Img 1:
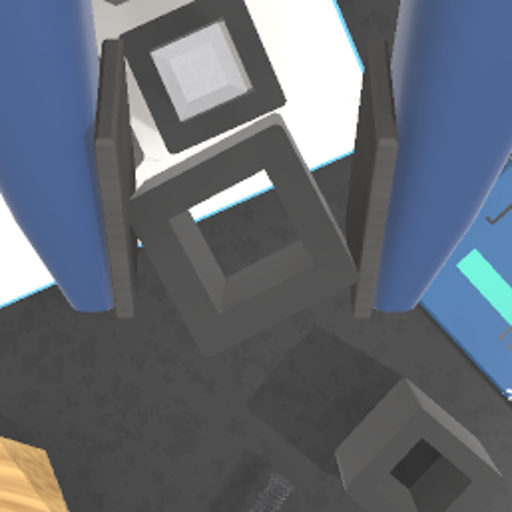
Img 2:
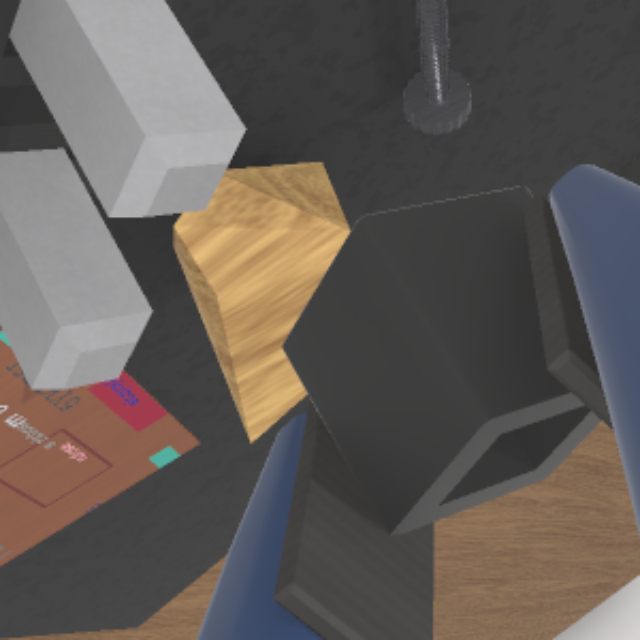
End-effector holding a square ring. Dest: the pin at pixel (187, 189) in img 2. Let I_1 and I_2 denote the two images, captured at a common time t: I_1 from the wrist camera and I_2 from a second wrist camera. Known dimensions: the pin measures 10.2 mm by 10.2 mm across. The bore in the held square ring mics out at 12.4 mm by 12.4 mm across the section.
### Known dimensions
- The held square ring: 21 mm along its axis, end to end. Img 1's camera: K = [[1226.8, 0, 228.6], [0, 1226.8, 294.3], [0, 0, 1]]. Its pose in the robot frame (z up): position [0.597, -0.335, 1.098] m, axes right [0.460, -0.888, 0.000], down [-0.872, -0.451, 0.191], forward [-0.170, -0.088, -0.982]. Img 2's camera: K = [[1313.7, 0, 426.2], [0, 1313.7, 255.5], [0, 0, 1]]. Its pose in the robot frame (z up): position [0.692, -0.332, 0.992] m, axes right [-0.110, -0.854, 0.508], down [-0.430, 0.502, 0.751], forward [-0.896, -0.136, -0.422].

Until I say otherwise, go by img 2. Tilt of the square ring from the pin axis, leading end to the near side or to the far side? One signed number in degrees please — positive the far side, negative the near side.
-2
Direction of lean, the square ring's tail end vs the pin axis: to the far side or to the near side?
Far side
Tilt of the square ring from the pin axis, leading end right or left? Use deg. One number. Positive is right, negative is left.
+1
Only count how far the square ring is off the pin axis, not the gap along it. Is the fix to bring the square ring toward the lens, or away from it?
Toward the lens, 14.4 mm.
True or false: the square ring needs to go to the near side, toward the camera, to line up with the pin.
True
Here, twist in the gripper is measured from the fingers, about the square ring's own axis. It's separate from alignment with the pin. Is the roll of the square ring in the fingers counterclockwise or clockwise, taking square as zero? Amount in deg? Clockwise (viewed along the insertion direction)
Counterclockwise, 28°
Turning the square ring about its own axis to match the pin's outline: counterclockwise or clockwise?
Clockwise
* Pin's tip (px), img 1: (198, 72)
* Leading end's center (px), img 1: (245, 215)
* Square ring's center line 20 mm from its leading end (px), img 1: (241, 240)
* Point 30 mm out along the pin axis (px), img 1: (192, 76)
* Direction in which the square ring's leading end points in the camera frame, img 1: [0.03, -0.21, 0.98]
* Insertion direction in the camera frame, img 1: [0.00, -0.19, 0.98]
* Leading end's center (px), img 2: (402, 266)
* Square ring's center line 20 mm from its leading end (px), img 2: (511, 440)
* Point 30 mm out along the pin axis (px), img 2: (352, 468)
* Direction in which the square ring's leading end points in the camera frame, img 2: [-0.49, -0.77, 0.40]
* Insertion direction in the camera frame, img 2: [-0.51, -0.75, 0.42]
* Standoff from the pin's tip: 10.7 mm
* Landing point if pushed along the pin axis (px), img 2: (348, 184)
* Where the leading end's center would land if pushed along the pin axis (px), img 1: (244, 205)
